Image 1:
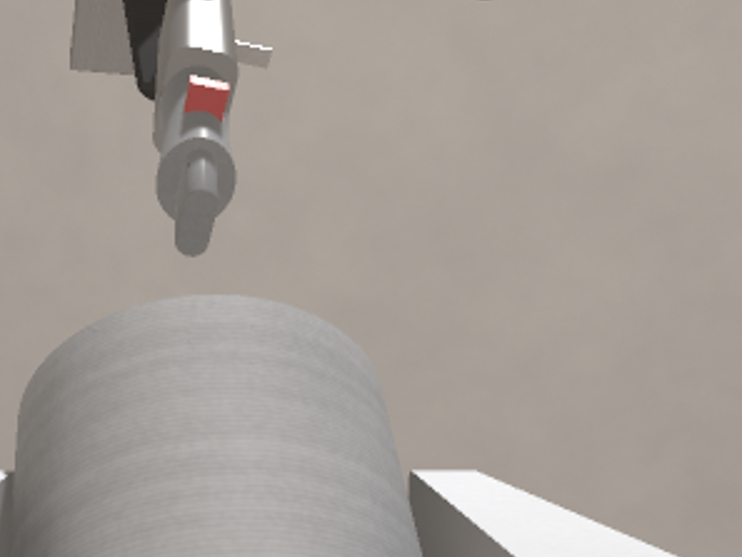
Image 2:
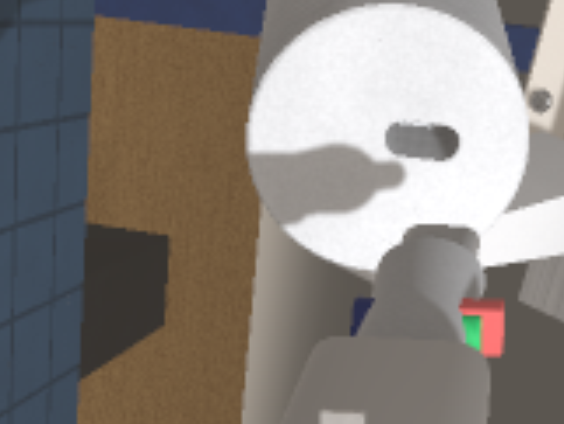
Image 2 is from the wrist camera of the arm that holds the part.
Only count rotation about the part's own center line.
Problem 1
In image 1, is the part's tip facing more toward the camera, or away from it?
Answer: Toward
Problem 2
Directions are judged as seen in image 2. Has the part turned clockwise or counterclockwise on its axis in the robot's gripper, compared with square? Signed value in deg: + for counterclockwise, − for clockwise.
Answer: 2.3
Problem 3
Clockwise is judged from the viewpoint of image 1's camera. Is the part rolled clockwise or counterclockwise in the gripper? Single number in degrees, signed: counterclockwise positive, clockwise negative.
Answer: -2.3
